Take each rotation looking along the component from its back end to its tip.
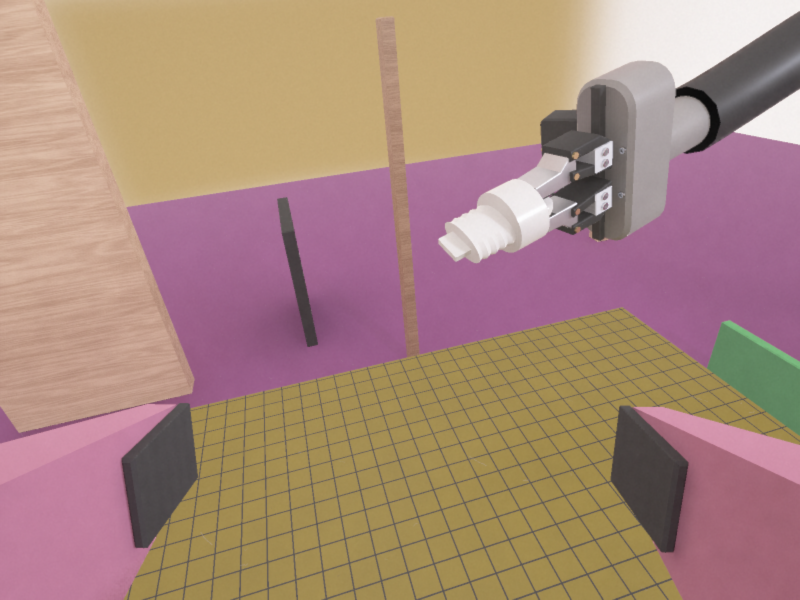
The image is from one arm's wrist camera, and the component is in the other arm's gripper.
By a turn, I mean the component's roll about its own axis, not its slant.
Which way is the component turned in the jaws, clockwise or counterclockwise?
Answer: counterclockwise
